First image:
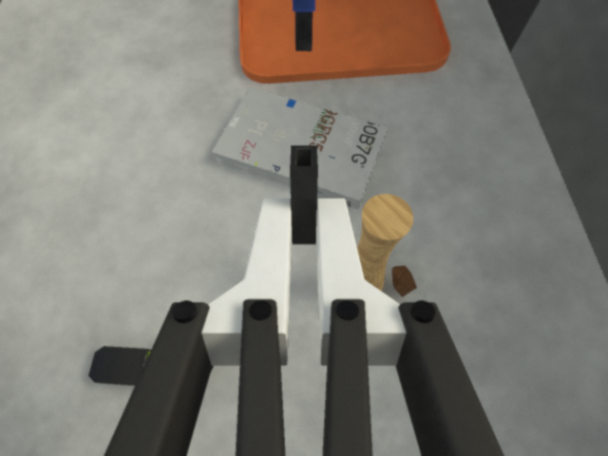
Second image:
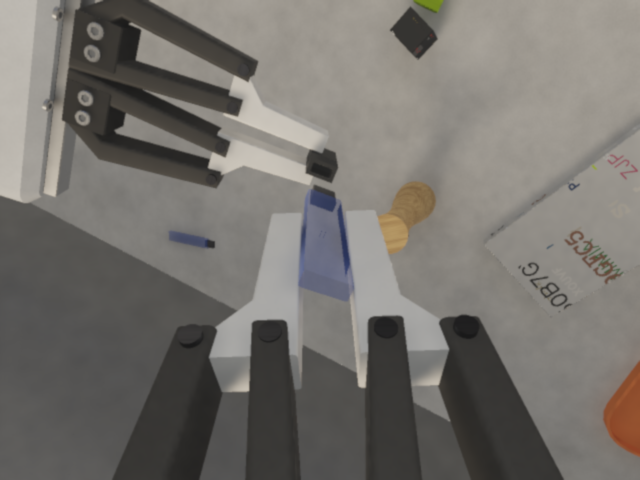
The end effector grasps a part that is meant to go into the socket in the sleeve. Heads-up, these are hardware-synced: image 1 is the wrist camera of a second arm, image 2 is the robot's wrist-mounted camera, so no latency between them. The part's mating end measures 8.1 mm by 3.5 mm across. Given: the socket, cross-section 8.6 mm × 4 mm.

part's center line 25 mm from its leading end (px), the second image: [323, 220]
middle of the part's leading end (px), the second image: [322, 192]
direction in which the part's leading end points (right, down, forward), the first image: [0.00, 0.74, 0.67]
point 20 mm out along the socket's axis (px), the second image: [322, 185]
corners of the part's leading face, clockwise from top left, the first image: [296, 39], [311, 39], [311, 51], [295, 51]
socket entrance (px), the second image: [321, 170]

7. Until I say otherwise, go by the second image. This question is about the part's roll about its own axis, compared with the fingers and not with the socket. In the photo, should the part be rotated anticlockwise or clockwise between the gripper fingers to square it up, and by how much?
It should be rotated 24° anticlockwise between the fingers.

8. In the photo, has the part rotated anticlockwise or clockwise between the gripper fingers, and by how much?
It has rotated 24° clockwise between the fingers.
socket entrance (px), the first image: [304, 157]
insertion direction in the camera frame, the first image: [0.00, 0.74, 0.67]
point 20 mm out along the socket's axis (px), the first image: [304, 80]
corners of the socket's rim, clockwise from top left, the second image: [313, 162], [333, 169], [329, 178], [310, 171]
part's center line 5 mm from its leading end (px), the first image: [303, 19]
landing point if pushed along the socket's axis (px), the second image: [321, 170]
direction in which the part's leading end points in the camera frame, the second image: [-0.01, -0.43, 0.90]
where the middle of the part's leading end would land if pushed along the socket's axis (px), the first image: [303, 156]
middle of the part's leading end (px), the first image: [303, 45]
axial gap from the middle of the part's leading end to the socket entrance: 27.6 mm

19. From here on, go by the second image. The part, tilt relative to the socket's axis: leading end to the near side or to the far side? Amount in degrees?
0°
